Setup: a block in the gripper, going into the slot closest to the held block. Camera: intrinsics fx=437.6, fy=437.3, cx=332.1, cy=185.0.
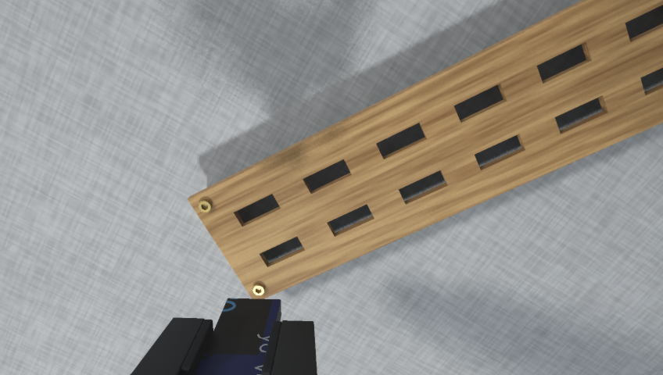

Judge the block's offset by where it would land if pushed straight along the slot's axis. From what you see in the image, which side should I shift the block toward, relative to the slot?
The right
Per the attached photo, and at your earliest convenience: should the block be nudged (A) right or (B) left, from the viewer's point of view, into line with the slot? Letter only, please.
A
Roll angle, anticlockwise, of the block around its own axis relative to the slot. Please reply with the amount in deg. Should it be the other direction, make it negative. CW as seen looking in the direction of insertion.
-28.0
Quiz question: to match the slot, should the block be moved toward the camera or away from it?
Away from it
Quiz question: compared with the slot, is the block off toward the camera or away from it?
Toward it
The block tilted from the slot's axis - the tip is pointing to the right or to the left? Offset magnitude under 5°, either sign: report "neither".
neither
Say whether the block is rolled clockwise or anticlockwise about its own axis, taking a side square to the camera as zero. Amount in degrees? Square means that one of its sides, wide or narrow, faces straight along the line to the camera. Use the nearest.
17.1° anticlockwise
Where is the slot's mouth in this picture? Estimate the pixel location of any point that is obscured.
(282, 252)
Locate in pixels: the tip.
(254, 306)
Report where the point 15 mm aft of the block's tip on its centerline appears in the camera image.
(245, 336)
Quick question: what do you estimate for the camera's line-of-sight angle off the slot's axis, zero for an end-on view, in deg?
28.2
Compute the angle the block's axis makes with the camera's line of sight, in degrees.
35.6
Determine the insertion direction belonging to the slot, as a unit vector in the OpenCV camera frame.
[0.02, -0.32, 0.95]
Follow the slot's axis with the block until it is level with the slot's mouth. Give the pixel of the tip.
(273, 247)
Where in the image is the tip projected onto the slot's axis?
(265, 312)
